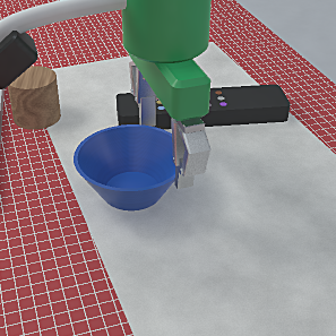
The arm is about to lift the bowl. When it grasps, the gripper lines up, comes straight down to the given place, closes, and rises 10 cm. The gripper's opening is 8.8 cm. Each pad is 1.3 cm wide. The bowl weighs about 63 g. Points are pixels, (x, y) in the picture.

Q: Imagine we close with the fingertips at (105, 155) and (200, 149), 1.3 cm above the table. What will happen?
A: A finger hits the bowl on the way in.
